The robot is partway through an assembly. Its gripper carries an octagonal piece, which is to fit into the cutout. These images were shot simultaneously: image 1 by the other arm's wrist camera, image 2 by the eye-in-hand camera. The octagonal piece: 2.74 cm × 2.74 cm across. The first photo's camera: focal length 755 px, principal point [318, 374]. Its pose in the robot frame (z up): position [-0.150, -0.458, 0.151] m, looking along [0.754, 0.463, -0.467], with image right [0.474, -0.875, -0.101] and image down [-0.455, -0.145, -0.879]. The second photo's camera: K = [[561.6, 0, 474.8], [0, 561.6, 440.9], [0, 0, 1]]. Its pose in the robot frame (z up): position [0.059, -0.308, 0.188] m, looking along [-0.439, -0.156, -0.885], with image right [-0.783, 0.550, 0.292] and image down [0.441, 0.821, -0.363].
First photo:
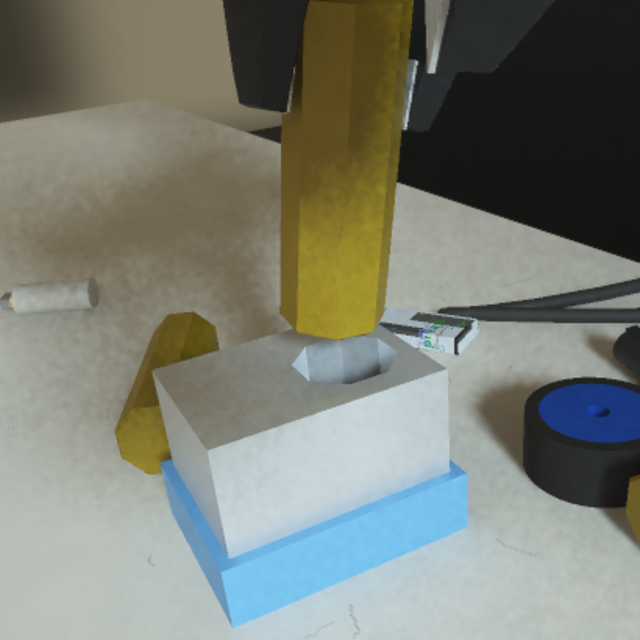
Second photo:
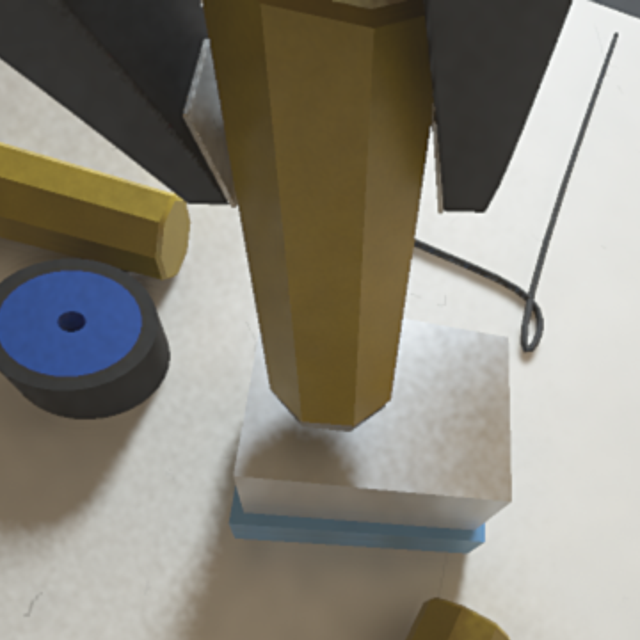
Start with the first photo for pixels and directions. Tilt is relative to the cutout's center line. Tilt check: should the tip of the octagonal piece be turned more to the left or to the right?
right

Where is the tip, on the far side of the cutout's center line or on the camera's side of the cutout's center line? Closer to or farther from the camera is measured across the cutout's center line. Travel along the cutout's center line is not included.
Far side

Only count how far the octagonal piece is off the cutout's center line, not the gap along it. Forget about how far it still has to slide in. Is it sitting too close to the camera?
No

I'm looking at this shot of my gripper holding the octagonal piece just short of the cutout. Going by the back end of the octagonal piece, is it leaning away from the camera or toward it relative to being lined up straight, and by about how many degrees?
Toward the camera, 5.1°

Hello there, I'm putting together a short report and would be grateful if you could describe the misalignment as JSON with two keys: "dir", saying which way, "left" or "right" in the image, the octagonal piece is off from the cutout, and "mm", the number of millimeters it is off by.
{"dir": "left", "mm": 2.5}

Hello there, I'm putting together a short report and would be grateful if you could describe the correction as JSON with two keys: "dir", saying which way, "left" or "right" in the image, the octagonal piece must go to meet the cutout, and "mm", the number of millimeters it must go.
{"dir": "right", "mm": 2.5}

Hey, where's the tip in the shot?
[332, 317]

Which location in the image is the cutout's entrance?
[345, 358]

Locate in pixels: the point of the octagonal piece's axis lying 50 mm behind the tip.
[341, 139]

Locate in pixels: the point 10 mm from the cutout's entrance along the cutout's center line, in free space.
[342, 326]

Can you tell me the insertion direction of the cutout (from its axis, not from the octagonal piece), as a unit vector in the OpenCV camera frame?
[0.10, 0.88, 0.47]

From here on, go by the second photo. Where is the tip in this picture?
[334, 378]

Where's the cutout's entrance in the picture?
[332, 379]

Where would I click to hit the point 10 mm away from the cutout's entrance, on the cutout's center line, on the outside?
[334, 360]

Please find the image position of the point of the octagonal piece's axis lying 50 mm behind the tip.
[332, 197]

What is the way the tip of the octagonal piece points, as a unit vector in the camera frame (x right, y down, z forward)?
[-0.21, 0.50, 0.84]

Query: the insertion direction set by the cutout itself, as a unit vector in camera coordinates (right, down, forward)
[-0.29, 0.36, 0.88]

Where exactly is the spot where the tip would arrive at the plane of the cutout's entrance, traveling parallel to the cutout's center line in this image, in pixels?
[331, 398]

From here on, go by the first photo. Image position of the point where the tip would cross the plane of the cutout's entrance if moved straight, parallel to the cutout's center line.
[335, 352]

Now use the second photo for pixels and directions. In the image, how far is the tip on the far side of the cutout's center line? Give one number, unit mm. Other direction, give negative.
-5.4
